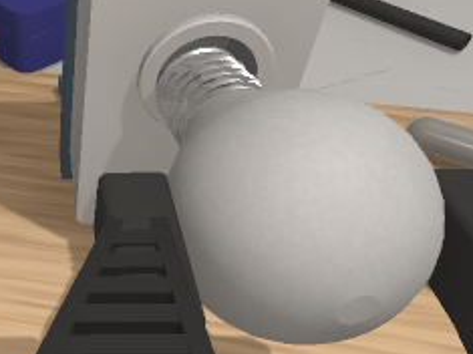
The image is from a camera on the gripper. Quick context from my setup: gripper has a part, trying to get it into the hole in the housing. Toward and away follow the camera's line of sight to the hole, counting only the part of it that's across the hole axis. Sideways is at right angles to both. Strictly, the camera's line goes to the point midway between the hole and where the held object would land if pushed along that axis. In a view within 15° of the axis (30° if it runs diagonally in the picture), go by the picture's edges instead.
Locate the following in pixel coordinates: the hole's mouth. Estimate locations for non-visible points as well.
(206, 80)
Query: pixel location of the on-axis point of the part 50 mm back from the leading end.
(337, 281)
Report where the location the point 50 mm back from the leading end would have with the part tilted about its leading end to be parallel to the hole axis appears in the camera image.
(286, 309)
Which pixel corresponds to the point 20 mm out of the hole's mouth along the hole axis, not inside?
(234, 147)
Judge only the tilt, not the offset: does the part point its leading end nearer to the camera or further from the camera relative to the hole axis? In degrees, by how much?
Further, 2°
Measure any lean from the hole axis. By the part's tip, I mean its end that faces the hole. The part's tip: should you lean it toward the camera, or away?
toward
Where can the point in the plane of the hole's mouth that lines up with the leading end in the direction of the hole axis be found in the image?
(196, 83)
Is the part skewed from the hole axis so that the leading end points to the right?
No
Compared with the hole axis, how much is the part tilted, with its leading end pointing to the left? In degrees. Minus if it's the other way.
8
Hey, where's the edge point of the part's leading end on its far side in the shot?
(210, 117)
